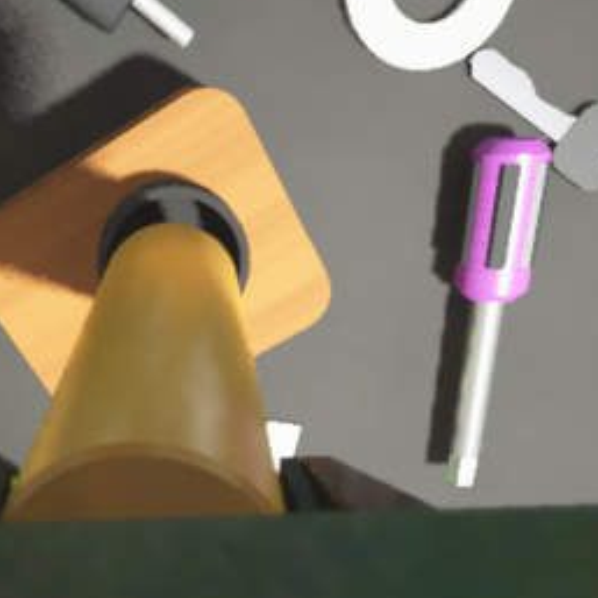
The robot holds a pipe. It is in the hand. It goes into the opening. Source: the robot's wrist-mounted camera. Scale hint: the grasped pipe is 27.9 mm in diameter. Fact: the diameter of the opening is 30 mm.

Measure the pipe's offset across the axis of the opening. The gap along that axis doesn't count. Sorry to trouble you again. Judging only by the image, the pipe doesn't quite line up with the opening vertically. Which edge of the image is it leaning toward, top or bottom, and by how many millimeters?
Bottom, 2.5 mm

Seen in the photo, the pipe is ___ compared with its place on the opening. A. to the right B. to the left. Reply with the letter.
B

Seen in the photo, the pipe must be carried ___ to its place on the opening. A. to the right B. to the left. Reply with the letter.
A

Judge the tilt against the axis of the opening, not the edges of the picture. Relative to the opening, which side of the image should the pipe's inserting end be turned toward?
Left
